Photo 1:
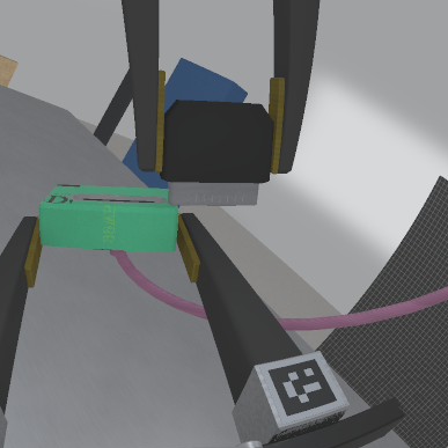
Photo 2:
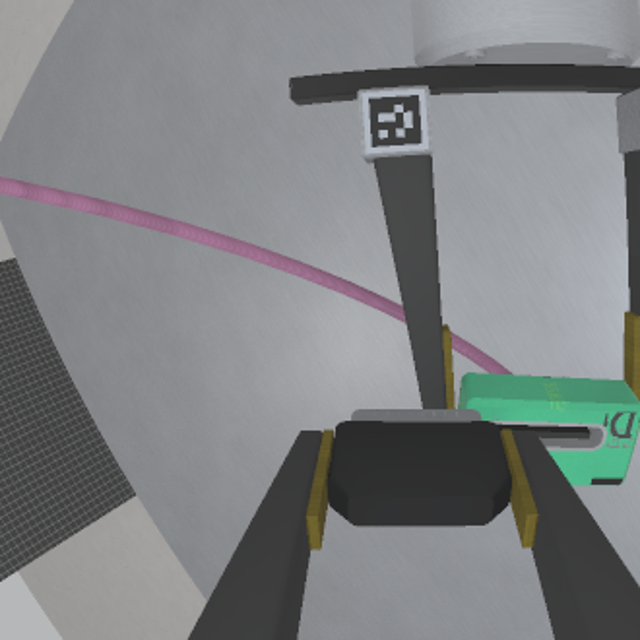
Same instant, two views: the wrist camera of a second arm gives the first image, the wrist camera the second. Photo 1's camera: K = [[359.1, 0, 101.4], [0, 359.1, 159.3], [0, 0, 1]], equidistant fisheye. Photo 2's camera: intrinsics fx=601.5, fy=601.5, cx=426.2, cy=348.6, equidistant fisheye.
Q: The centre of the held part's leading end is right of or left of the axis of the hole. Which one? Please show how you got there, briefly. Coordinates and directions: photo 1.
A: Leading end at [213, 203], hole at [118, 198]
Gap along the axis ≈ 0.6 mm
Pushed straight in, it lands at [212, 205]
Its miss has a component of 95.4 px right
Scale that way ≈ 2.81 px/mm
Offset = 95.4 / 2.81 = 34.0 mm
Answer: right
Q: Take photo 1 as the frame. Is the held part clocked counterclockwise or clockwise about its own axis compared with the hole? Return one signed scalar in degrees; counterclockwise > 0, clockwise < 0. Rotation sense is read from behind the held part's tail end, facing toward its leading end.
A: 3
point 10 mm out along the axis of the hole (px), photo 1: [118, 171]
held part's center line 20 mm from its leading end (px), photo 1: [217, 146]
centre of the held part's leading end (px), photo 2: [416, 419]
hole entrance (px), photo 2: [544, 436]
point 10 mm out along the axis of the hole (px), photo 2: [552, 457]
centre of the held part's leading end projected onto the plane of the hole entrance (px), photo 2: [416, 418]
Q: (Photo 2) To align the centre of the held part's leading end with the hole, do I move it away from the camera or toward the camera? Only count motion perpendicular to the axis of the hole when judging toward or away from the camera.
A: away
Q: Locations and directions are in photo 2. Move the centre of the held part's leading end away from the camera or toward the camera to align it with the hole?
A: away
